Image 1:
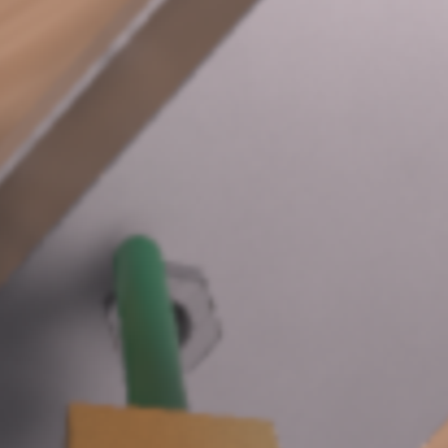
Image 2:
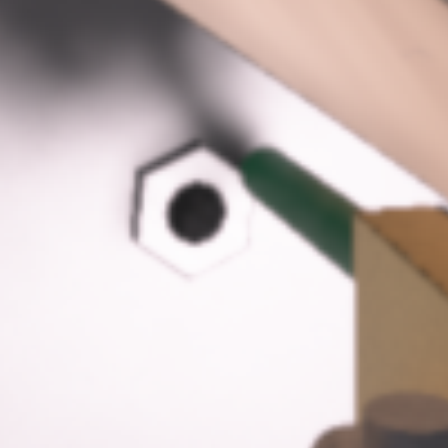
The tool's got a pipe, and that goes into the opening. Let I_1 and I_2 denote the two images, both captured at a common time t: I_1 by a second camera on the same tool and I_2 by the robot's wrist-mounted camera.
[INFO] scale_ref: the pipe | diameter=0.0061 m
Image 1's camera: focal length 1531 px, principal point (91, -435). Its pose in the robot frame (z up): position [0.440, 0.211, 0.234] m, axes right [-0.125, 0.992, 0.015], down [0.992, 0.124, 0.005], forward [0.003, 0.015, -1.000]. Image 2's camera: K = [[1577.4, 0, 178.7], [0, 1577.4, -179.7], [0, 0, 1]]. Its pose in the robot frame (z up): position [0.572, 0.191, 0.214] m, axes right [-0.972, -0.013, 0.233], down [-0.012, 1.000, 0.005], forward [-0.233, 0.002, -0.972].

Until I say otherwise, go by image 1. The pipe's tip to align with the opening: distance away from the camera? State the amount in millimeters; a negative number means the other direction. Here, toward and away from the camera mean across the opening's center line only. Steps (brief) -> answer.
Image 1: tip at (138, 260), opening at (163, 326)
Image 2: tip at (266, 173), opening at (196, 213)
Let g be the gap along the axis, d the offset away from image 1's camera, and s the offset to the right in image 1
s ≈ -2.1 mm
In image 1 it looks -7.4 mm out along the axis: 0.45 g + 0.89 d + 0.01 s = -7.4
In image 2 it looks 2.5 mm out along the axis: 0.34 g - 0.49 d + 0.8 s = 2.5
Solving: g = 0.2 mm, d = -8.4 mm
So: 8.4

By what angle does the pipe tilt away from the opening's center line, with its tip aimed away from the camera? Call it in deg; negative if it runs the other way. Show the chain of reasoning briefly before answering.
If it were straight, the pipe would be seen about 25° from end-on
It's seen about 24° from end-on
Its rear end leans 25 - 24 = 1° nearer to the camera, so its tip points further from the camera
So: 1
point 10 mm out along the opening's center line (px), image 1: (168, 370)
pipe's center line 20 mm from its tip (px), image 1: (149, 343)
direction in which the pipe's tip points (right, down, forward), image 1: [-0.03, 0.01, 1.00]
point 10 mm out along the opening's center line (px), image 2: (220, 237)
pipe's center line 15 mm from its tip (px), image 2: (312, 208)
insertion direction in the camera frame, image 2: [-0.23, 0.00, 0.97]
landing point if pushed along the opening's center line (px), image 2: (265, 173)
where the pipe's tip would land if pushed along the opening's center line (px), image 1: (138, 259)
